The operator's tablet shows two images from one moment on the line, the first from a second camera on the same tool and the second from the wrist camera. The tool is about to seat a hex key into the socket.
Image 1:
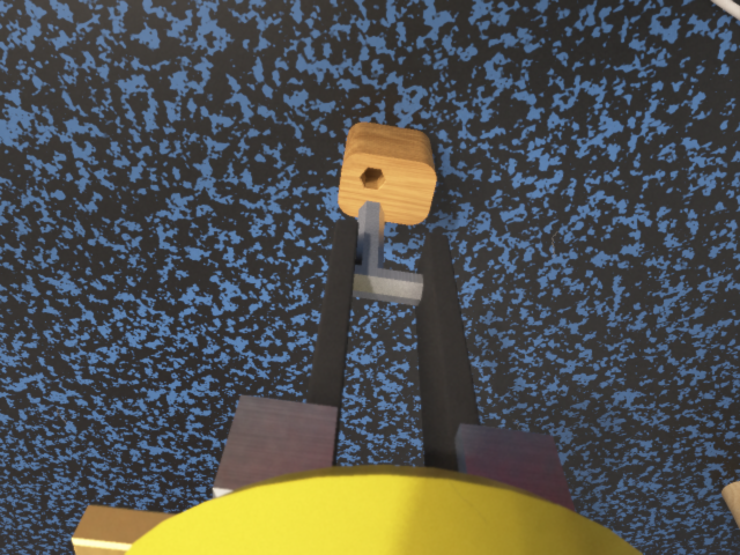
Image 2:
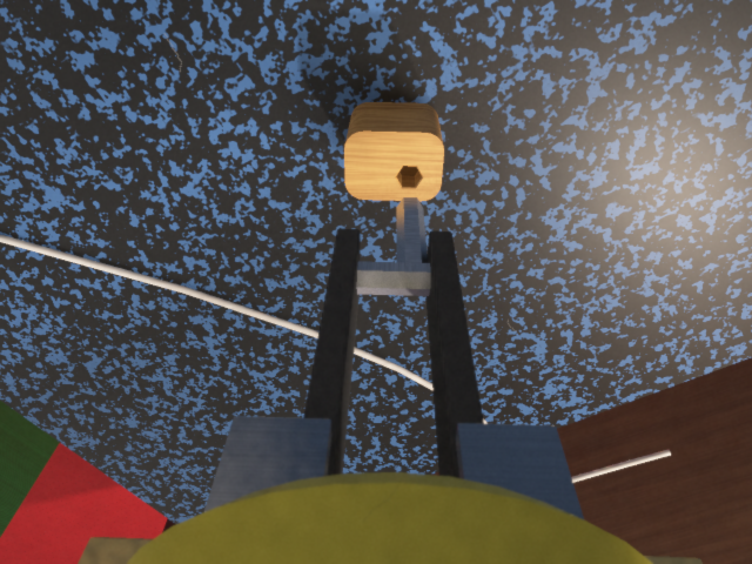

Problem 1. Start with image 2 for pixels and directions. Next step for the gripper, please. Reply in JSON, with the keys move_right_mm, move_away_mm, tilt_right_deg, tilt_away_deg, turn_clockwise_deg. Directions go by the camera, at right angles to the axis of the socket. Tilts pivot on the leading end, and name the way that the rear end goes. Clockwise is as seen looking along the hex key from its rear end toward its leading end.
{"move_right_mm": 0.1, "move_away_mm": 0.3, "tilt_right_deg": 0, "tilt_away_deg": 0, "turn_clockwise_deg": 0}
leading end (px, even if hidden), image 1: (371, 210)
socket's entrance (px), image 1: (372, 179)
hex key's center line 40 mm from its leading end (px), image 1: (367, 275)
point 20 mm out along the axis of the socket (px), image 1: (371, 203)
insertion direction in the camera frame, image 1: [0.03, -0.57, 0.82]
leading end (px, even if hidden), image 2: (409, 207)
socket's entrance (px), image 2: (409, 177)
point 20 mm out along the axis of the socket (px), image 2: (409, 200)
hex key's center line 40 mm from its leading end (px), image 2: (412, 272)
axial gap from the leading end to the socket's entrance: 25.4 mm
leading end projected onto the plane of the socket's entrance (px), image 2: (408, 176)
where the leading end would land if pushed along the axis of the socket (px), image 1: (373, 180)

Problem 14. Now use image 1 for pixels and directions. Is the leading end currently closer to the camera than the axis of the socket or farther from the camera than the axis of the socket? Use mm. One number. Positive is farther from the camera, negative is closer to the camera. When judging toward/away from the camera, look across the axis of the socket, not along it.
0.3
